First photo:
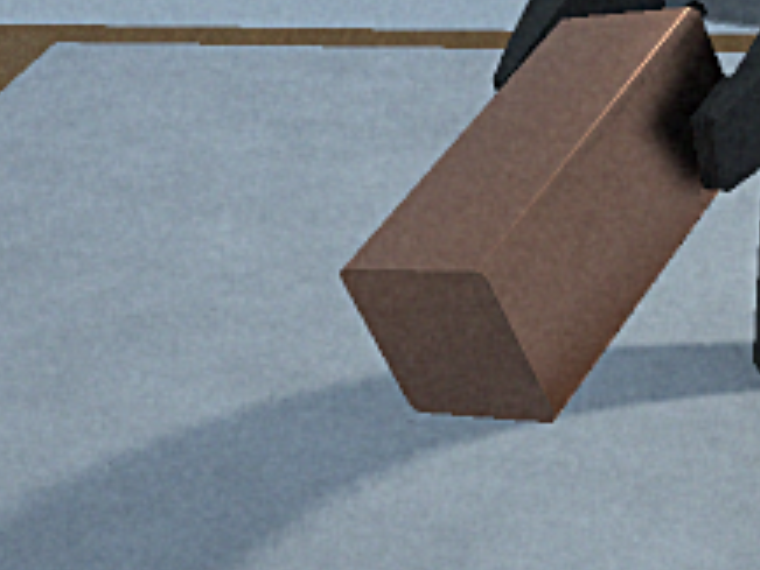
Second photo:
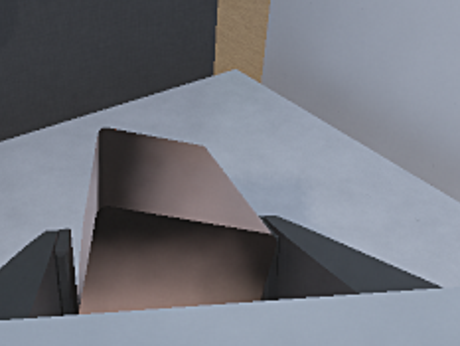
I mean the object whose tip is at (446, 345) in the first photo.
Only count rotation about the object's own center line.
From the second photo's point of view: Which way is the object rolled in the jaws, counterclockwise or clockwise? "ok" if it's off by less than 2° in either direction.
clockwise

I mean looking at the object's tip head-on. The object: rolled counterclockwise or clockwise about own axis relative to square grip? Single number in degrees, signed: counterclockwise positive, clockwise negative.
14
